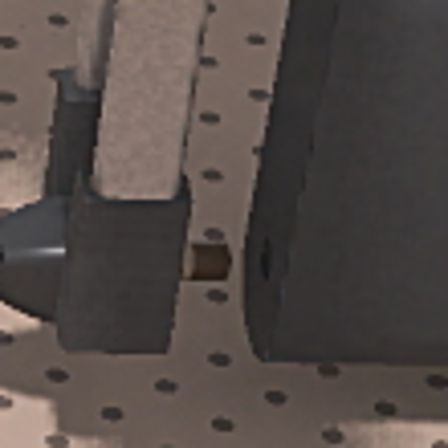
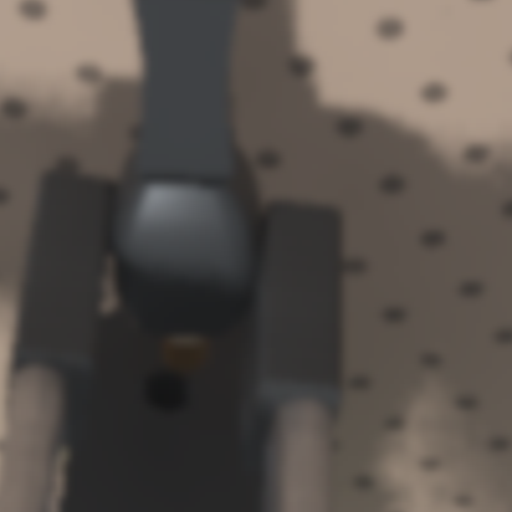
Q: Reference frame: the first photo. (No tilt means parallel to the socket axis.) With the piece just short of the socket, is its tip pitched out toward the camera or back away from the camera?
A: Back away from the camera

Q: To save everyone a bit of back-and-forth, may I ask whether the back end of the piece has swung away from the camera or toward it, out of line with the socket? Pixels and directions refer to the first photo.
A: Toward

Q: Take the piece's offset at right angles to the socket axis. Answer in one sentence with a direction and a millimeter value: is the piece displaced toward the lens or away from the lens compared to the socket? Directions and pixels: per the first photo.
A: It is displaced 2.2 mm away from the lens.

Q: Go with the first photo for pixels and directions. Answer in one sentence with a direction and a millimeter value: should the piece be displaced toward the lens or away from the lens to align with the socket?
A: It should be displaced 2.2 mm toward the lens.

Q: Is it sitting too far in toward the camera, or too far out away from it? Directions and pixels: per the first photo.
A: Too far out away from it
